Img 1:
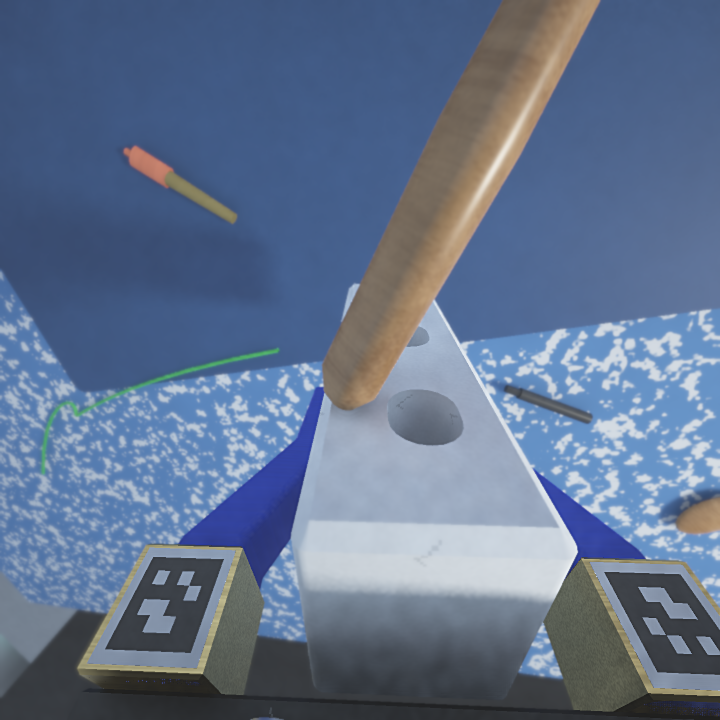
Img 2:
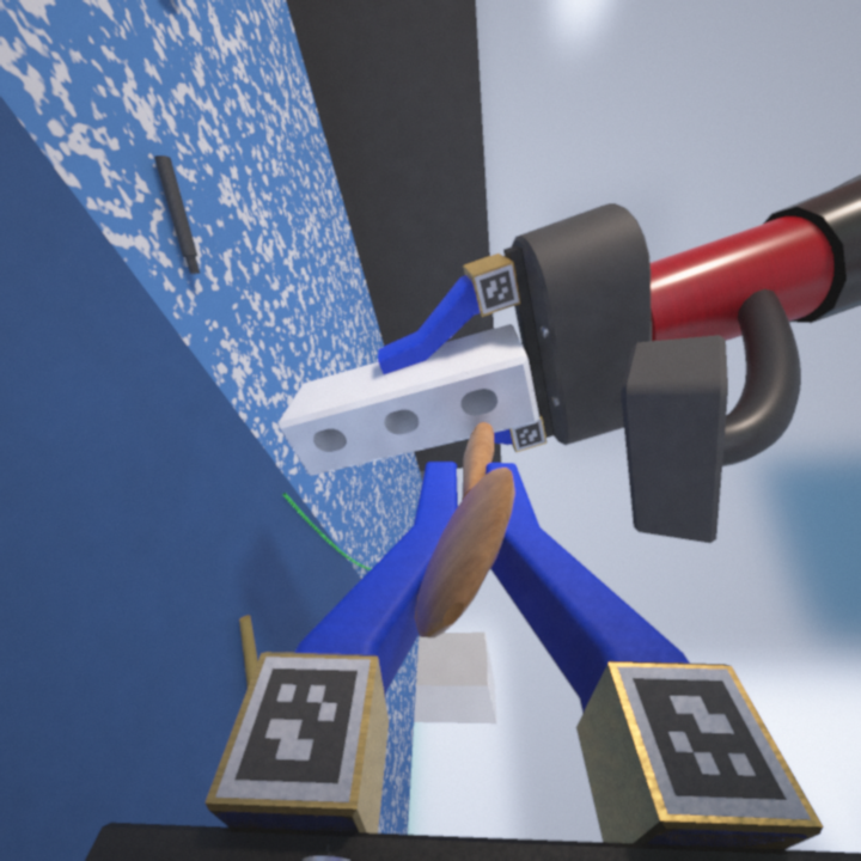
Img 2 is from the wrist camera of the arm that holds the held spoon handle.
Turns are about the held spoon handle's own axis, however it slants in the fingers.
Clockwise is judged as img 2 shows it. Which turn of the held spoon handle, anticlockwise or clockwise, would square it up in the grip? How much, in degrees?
33° anticlockwise
